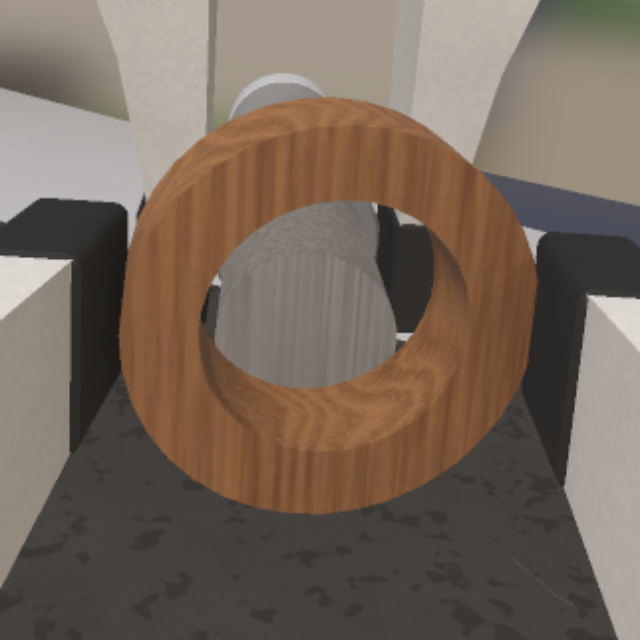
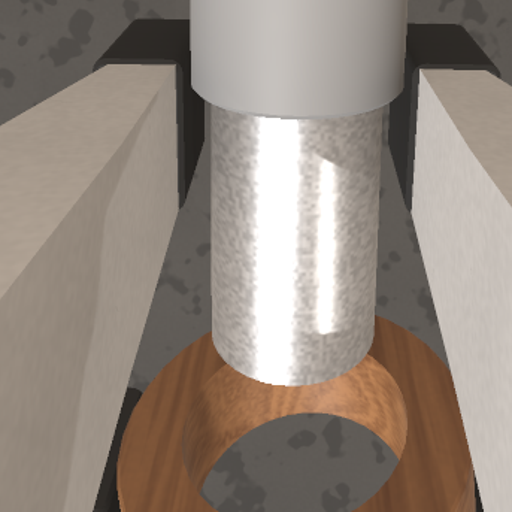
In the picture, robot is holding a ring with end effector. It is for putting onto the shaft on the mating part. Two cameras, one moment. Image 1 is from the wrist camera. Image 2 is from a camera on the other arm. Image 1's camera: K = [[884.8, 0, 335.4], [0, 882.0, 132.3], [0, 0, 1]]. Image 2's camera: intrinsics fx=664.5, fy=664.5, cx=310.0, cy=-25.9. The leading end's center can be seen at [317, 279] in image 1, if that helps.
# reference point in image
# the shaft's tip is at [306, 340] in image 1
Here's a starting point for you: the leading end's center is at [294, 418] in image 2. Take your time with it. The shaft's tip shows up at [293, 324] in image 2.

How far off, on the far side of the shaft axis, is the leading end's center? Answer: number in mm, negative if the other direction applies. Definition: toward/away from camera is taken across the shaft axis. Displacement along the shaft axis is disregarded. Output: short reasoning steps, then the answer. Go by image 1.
Image 1: leading end at [317, 279], shaft at [306, 340]
Image 2: leading end at [294, 418], shaft at [293, 324]
Let g be the gap along the axis, d the offset away from image 1's camera, and s the offset to the right in image 1
s ≈ 2.0 mm
In image 1 it looks -5.9 mm out along the axis: 0.44 g + 0.9 d - 0.02 s = -5.9
In image 2 it looks 9.3 mm out along the axis: 0.81 g - 0.58 d + 0.11 s = 9.3
Solving: g = 4.8 mm, d = -8.9 mm
So: -8.9

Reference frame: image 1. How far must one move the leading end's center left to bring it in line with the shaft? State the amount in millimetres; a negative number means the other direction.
2.0

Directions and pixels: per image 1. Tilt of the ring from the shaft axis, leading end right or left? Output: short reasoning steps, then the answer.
Leading end at [317, 279]
10 mm back along its center line: [335, 324]
If it were straight, that would be at [324, 320]
The difference has a component of 10.5 px right
At about 10.88 px/mm, that's 10.5 / 10.88 = 1.0 mm
Its rear end leans asin(1.0 / 10) = 6° that way, so its leading end points left
So: Left

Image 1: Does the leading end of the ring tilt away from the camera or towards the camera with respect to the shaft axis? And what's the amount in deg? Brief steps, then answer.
Leading end at [317, 279]
10 mm back along its center line: [335, 324]
If it were straight, that would be at [324, 320]
The difference has a component of 5.0 px away from the camera
At about 10.03 px/mm, that's 5.0 / 10.03 = 0.5 mm
Its rear end leans asin(0.5 / 10) = 3° that way, so its leading end points towards the camera
So: Towards, 3°
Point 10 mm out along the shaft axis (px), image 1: [311, 385]
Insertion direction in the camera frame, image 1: [-0.08, -0.22, 0.97]
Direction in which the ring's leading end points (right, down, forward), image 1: [-0.18, -0.25, 0.95]
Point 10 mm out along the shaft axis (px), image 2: [291, 396]
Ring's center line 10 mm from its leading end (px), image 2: [302, 493]
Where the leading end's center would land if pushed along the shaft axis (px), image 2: [295, 379]
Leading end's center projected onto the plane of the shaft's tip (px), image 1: [314, 262]

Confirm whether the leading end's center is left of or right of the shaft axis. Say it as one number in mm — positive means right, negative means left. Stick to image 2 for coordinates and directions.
0.4

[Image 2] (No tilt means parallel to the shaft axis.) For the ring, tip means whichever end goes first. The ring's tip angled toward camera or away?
toward
